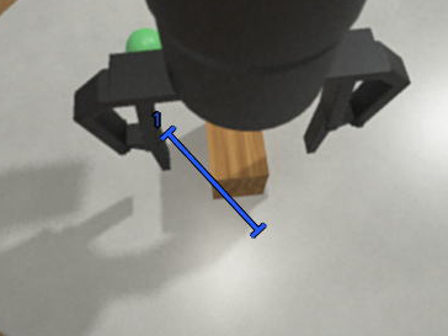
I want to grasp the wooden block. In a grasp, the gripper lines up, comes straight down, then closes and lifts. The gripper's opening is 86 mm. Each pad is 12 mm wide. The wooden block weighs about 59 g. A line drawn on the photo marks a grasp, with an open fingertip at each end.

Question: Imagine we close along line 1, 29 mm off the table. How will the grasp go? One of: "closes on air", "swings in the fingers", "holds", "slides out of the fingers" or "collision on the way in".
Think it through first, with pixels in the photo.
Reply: Open fingertips: [168, 133] and [258, 230]
Way in: clear.
The fingers overlap it by 20 mm from their tips.
They meet a corner or a slope.
That's too steep for friction to hold.
Answer: slides out of the fingers
